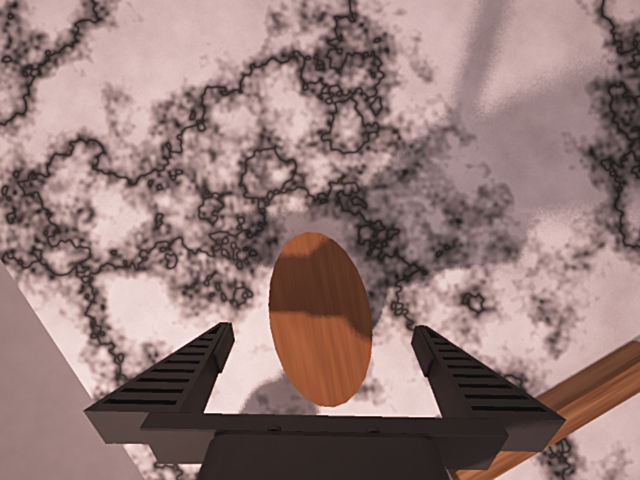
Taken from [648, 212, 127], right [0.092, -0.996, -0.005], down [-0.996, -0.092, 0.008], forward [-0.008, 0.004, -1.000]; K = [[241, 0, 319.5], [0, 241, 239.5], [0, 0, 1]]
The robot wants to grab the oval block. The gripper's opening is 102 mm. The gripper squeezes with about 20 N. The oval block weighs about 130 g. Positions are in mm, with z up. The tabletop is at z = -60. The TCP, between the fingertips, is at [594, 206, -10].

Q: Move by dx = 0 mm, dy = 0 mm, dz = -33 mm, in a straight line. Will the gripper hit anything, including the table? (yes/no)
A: no

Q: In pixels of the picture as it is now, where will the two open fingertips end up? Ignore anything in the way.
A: [250, 313] and [394, 315]
